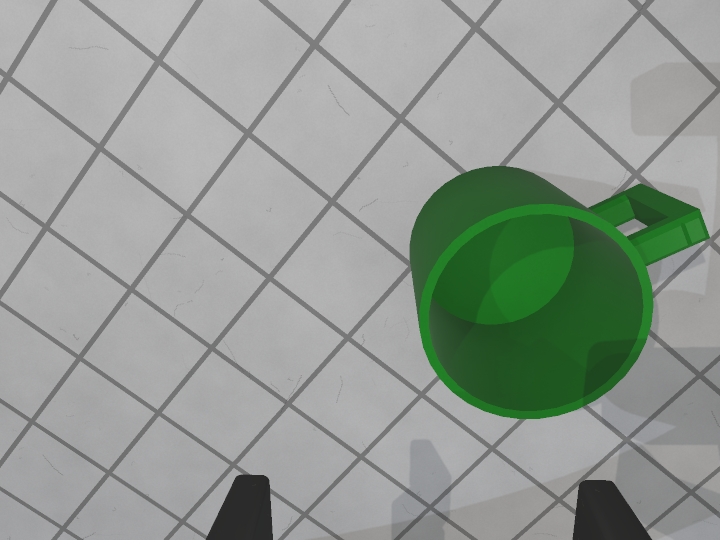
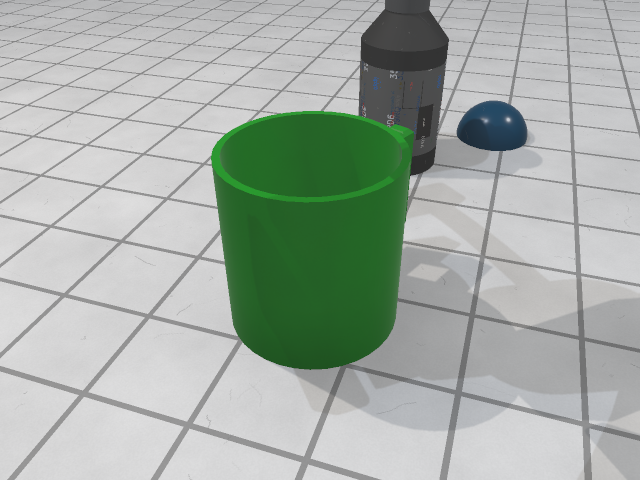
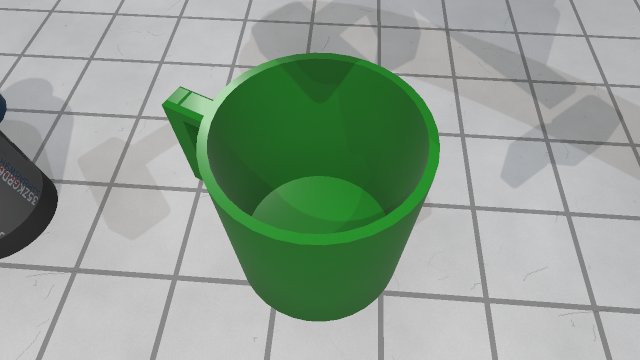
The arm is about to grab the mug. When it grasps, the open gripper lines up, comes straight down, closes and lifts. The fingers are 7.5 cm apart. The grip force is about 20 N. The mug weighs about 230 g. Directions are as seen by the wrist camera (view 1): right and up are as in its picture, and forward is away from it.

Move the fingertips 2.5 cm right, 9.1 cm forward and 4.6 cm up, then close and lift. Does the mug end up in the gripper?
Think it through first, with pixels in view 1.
Open fingertips: (368, 308) and (559, 309)
Their height above the table: 6.6 cm
Way in: clear.
The fingers overlap it by 2.2 cm from their tips.
Width at the pads: 0.6 cm
Once gripped, the pads press on it about 5° from head-on.
Weight: about 230 g
Center of mass: (520, 267), 4.5 cm horizontally from the middle of where it's gripped
The pads can hold that.
Answer: Yes
